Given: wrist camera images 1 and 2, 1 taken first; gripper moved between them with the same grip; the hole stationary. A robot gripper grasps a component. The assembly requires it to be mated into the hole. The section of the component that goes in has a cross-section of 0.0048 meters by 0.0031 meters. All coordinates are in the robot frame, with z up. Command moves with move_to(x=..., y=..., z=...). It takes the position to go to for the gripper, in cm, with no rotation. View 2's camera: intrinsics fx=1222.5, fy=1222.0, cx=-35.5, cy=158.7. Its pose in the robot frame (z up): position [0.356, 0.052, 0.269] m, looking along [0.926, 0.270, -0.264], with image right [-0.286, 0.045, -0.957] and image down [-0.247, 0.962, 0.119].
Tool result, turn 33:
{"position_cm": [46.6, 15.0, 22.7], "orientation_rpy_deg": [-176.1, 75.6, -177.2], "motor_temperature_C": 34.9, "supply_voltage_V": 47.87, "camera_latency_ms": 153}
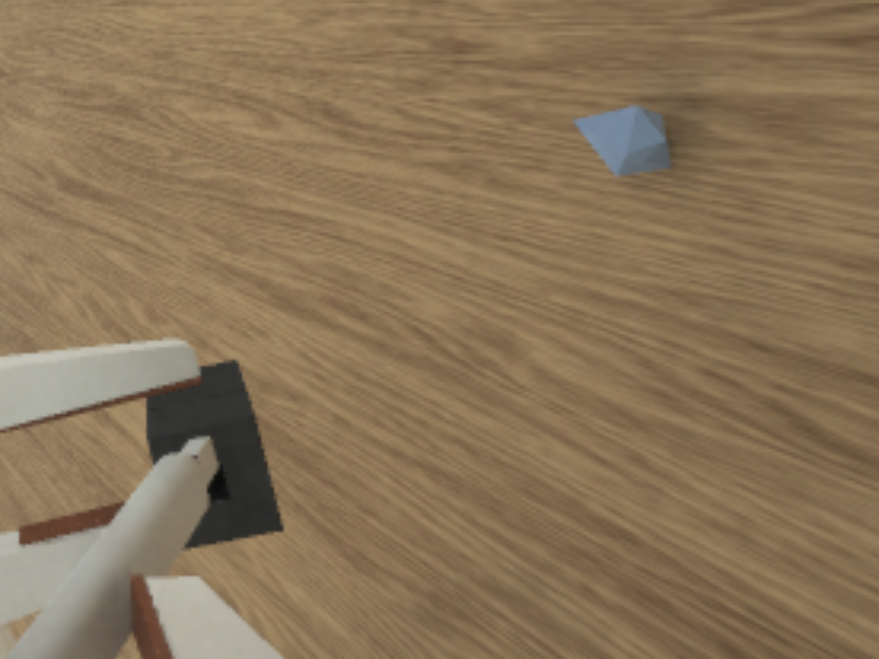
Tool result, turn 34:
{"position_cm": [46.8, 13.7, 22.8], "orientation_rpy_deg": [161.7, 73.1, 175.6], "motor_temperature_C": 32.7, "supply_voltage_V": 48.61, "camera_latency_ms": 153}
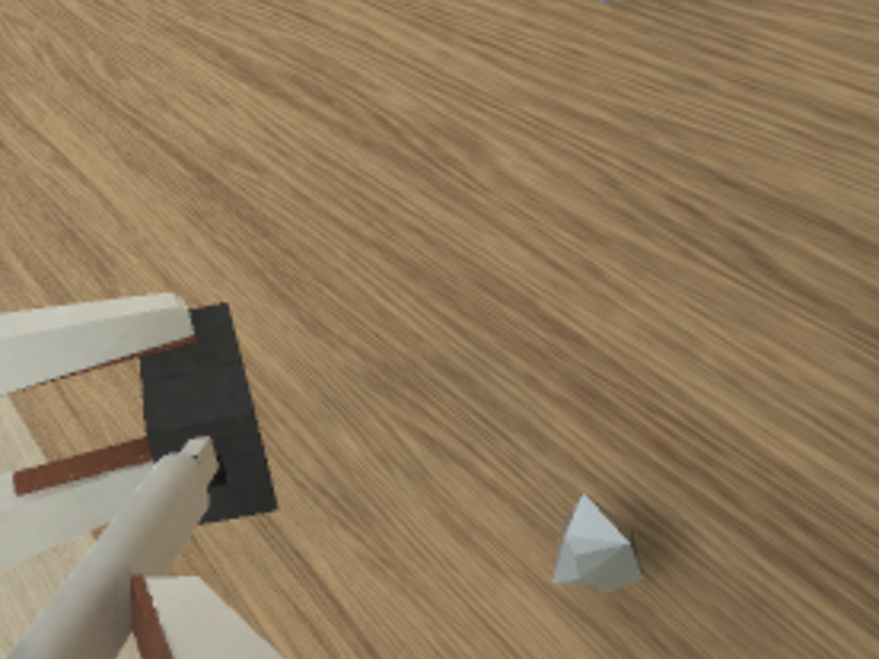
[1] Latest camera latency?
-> 153 ms

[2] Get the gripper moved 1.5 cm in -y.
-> move_to(x=46.8, y=12.2, z=22.8)
